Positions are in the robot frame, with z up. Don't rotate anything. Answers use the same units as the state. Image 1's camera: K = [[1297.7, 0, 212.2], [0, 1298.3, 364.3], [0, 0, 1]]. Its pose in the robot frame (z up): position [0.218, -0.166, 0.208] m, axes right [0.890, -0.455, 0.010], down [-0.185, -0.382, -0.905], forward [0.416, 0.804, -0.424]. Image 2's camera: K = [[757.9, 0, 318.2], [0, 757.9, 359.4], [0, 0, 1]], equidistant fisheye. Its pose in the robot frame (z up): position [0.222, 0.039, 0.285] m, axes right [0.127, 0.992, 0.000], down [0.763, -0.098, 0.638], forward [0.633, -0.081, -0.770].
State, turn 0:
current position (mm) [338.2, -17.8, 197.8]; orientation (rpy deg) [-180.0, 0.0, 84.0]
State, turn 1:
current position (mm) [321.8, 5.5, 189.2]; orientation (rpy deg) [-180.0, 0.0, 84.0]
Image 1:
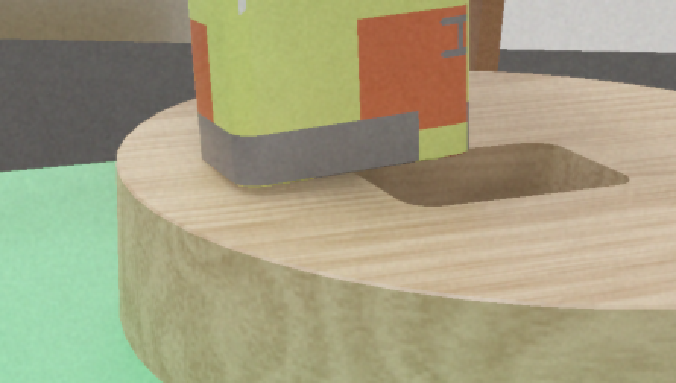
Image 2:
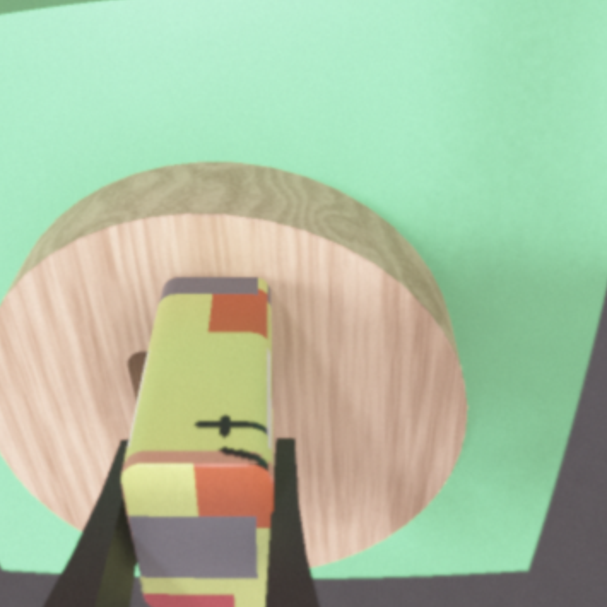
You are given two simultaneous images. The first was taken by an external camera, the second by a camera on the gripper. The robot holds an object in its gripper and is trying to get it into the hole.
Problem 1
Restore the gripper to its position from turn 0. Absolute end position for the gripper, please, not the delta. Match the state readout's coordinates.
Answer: [338.2, -17.8, 197.8]
